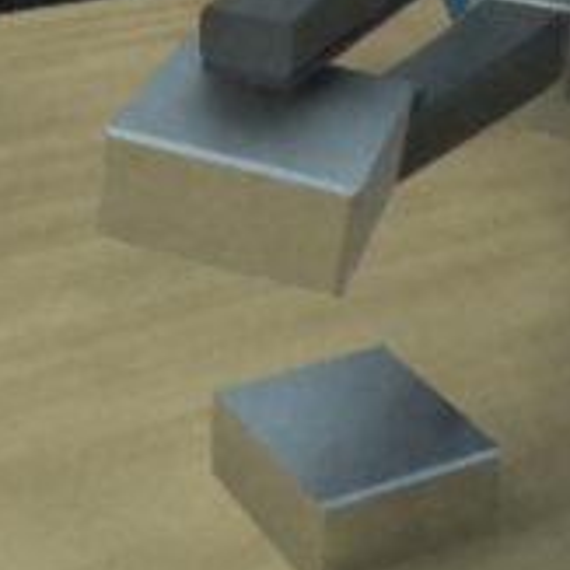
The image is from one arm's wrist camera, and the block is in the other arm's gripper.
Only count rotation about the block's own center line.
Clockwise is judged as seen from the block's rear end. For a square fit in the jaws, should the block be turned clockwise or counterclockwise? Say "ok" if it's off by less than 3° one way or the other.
Clockwise
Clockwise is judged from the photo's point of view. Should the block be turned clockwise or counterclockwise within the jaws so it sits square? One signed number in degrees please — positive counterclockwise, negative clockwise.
6
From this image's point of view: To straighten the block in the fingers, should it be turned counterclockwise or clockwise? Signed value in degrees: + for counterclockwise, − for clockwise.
6
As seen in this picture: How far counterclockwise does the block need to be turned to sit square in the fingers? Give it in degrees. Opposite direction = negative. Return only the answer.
6
